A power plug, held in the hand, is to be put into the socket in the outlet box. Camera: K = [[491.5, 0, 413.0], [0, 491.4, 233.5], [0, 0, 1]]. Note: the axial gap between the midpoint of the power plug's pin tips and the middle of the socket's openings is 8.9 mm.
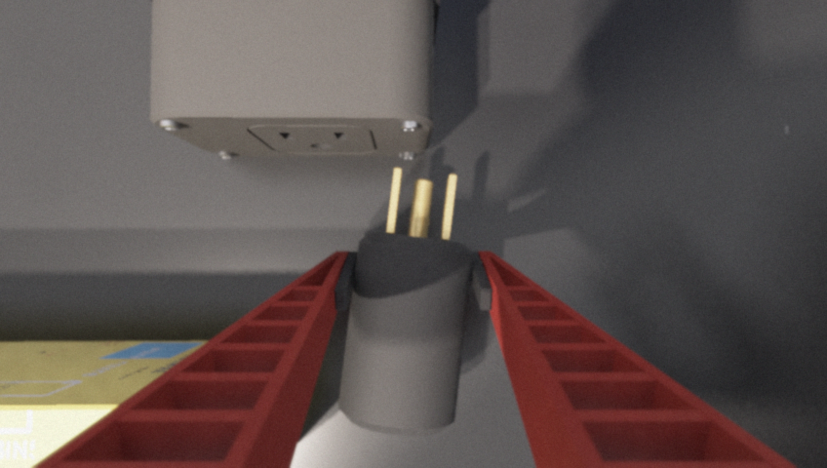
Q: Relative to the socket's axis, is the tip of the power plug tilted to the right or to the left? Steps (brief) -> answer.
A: Tip at [424, 176]
50 mm back along its center line: [400, 381]
If it were straight, that would be at [425, 382]
The difference has a component of 24.9 px to the left
At about 4.14 px/mm, that's 24.9 / 4.14 = 6.0 mm
Its rear end leans asin(6.0 / 50) = 7° that way, so its tip points to the right
So: right

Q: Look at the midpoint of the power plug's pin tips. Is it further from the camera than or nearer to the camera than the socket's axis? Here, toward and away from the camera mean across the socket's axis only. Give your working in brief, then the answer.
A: Tip at [424, 176], socket at [317, 141]
Gap along the axis ≈ 8.9 mm
Pushed straight in, it lands at [424, 140]
Its miss has a component of 2.4 px nearer to the camera
Scale that way ≈ 0.91 px/mm
Offset = 2.4 / 0.91 = 2.6 mm
So: nearer

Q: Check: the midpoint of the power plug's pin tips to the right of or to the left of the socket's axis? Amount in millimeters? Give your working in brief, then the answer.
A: Tip at [424, 176], socket at [317, 141]
Gap along the axis ≈ 8.9 mm
Pushed straight in, it lands at [424, 140]
Its miss has a component of 107.0 px to the right
Scale that way ≈ 4.08 px/mm
Offset = 107.0 / 4.08 = 26.2 mm
So: 26.2 mm right
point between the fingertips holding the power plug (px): [413, 259]
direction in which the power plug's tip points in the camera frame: [0.12, -0.99, 0.05]
